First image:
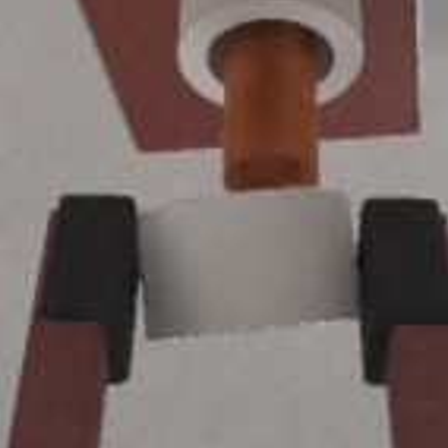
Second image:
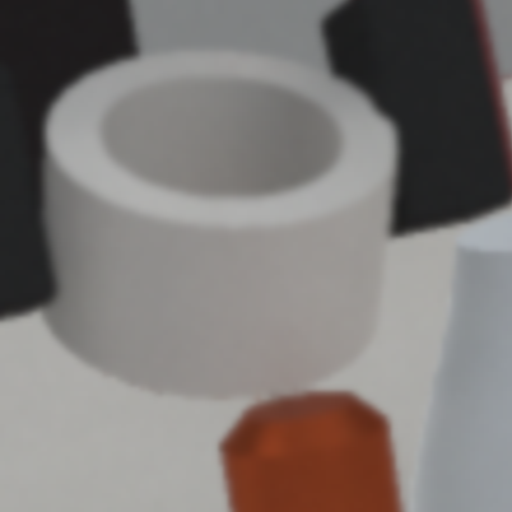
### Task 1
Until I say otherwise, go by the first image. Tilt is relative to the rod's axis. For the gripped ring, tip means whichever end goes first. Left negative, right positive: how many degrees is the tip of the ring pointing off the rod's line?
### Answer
-6°
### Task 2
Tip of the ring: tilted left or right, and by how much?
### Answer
Left by 6°
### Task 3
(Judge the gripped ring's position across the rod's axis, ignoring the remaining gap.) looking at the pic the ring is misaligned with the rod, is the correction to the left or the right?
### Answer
to the right
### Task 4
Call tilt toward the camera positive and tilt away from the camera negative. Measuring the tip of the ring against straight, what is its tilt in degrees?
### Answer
+24°
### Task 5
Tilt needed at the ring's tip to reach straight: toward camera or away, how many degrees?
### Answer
Away, 24°
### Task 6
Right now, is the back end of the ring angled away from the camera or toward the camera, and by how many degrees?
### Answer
Away from the camera, 24 degrees
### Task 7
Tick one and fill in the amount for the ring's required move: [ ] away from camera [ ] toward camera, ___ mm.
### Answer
Away from camera, 8 mm
